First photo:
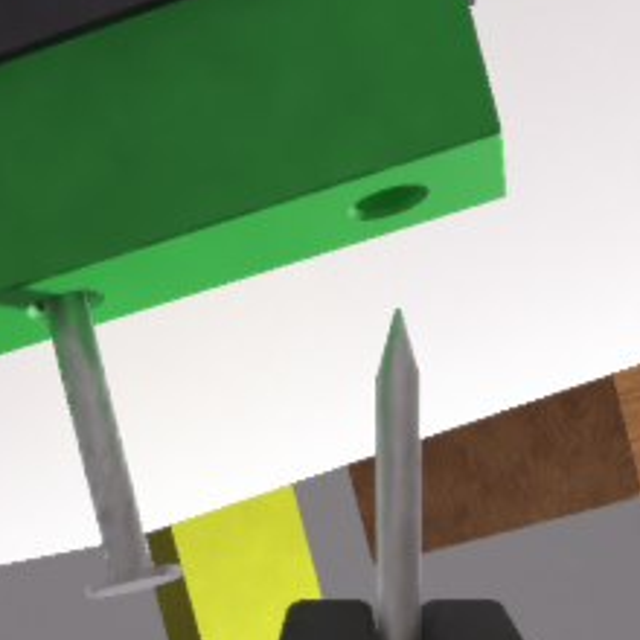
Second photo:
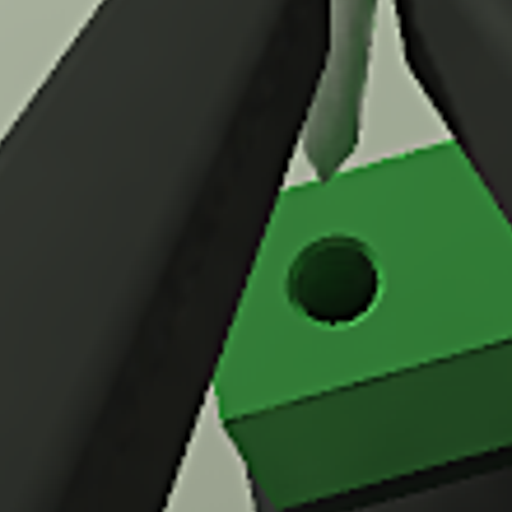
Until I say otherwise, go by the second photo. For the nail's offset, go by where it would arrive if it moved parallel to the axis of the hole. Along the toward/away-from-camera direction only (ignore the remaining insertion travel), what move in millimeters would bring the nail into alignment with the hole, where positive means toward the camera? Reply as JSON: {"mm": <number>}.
{"mm": 4}
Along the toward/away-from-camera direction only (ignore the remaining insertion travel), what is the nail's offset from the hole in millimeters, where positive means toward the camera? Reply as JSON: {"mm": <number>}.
{"mm": -4}
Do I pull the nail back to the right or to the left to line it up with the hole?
left
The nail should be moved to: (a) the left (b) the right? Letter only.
a
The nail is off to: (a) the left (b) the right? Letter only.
b
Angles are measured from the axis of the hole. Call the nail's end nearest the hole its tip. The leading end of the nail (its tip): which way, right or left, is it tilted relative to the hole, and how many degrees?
Left, 13.4°
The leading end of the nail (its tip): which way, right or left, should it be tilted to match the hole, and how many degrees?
Right, 13.4°
